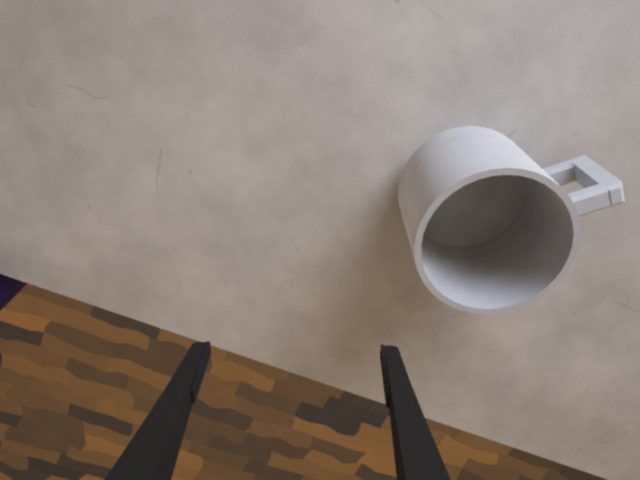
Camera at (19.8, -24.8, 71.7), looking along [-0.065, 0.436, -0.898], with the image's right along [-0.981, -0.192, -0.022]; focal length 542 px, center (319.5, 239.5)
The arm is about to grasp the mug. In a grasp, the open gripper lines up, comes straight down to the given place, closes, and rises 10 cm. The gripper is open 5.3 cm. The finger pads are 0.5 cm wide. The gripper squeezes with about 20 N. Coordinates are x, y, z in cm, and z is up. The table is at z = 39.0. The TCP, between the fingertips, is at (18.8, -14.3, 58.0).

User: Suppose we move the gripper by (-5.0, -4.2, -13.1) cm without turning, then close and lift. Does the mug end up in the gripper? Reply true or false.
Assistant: false

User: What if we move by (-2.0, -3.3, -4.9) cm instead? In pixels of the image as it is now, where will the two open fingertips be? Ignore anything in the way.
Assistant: (299, 204) and (443, 206)

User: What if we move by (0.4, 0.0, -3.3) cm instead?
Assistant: (216, 290) and (361, 292)

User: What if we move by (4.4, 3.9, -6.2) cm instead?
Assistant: (131, 314) and (250, 316)

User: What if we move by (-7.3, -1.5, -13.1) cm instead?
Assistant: (401, 194) and (502, 196)

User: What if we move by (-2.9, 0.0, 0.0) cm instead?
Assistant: (302, 362) and (470, 365)

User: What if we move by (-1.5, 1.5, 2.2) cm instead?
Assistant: (241, 445) and (424, 449)

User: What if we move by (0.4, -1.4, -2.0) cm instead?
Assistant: (215, 274) and (373, 277)
